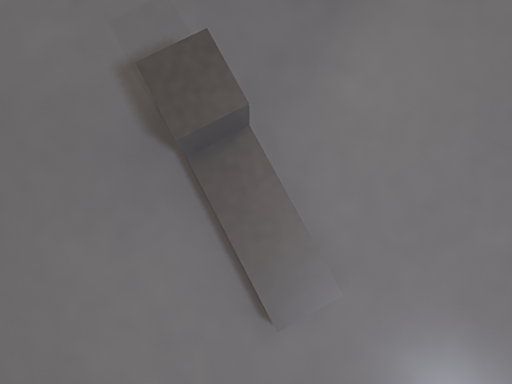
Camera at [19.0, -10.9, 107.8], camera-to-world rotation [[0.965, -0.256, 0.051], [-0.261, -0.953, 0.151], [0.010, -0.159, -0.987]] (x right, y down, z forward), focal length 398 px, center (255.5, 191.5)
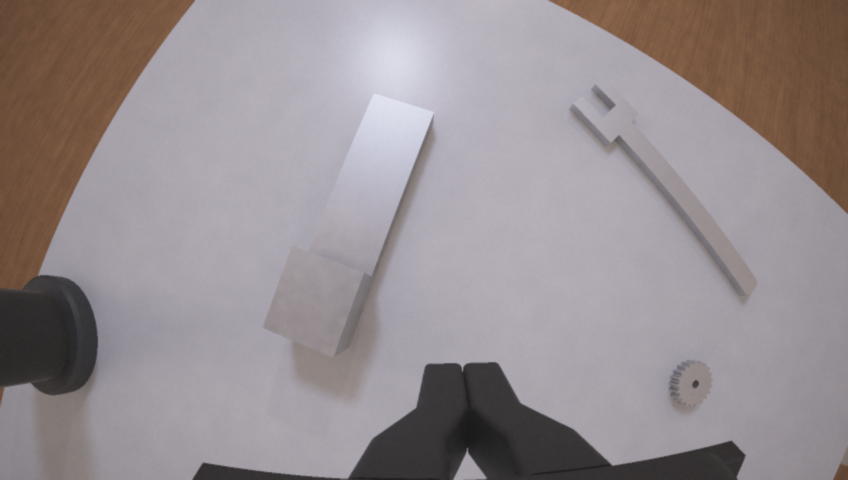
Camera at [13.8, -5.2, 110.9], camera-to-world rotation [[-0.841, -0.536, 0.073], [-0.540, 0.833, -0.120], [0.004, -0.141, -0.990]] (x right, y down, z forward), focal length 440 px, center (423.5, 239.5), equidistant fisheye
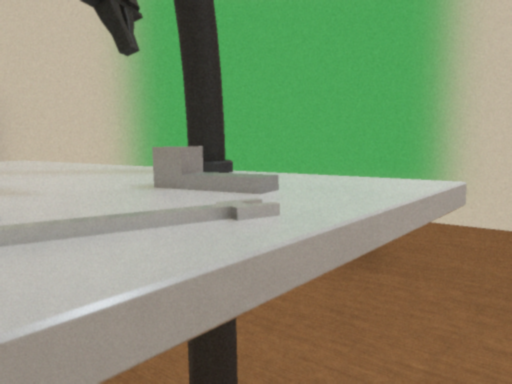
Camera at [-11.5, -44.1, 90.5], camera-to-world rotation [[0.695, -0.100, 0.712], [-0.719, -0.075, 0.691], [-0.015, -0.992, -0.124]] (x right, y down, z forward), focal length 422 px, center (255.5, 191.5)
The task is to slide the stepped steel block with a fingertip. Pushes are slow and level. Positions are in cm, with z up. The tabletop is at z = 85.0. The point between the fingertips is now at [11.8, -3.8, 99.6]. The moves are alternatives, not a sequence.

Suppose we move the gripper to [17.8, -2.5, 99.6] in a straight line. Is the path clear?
Yes

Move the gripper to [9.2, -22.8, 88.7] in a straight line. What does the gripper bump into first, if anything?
Nothing
